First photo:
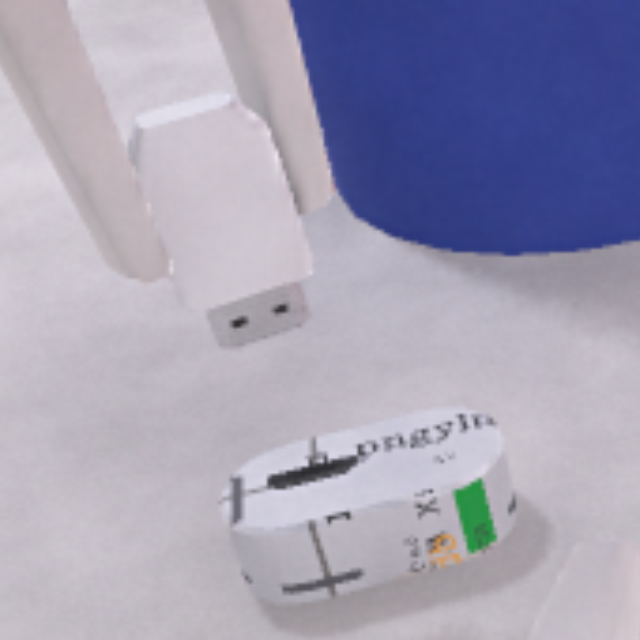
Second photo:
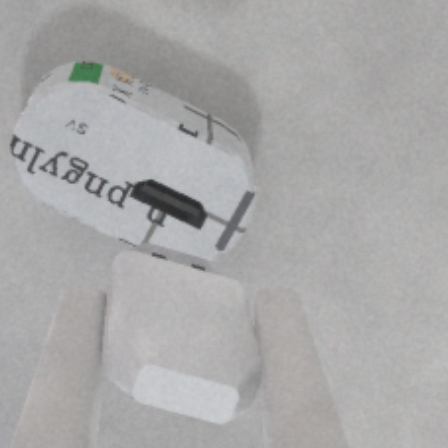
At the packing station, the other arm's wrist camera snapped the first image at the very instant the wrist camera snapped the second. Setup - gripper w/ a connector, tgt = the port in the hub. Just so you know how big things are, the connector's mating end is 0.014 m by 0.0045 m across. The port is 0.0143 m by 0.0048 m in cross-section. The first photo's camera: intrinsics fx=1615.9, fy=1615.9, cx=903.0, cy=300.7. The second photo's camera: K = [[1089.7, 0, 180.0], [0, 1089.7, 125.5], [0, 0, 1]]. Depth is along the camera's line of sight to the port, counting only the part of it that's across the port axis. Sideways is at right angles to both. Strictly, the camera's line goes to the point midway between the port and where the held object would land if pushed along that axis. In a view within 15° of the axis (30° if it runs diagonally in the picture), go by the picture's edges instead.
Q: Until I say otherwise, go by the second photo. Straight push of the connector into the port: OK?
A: No. Swing the connector's back end 3° left, pivoting on its tip. Roll it 9° clockwise, as seen from its back end. Shift the connector 1 mm left and 2 mm away from the camera. Then push it straight in.
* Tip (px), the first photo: (265, 331)
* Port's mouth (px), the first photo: (312, 473)
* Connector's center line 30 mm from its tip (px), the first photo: (202, 161)
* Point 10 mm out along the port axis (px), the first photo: (296, 423)
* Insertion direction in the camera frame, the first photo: [0.06, 0.85, 0.53]
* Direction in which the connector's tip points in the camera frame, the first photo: [0.07, 0.81, 0.57]
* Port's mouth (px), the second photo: (170, 202)
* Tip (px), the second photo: (172, 263)
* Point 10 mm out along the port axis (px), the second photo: (169, 224)
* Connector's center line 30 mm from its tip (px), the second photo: (182, 359)
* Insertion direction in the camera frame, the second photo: [0.01, -0.31, 0.95]
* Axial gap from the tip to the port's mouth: 29 mm
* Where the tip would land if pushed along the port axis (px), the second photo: (175, 193)
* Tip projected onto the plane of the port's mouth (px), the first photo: (313, 479)
